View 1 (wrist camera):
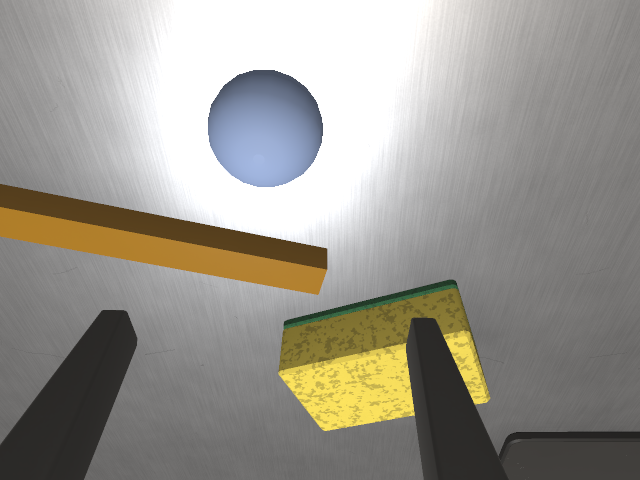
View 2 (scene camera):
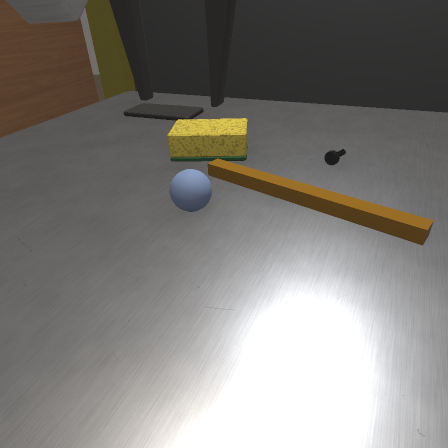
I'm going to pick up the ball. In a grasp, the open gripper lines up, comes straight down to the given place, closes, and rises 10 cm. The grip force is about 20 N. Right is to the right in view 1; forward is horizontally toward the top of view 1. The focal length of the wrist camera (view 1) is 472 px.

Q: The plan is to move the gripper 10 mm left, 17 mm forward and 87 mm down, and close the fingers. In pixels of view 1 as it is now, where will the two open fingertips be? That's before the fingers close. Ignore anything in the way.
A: (169, 122) and (363, 126)

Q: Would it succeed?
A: Yes
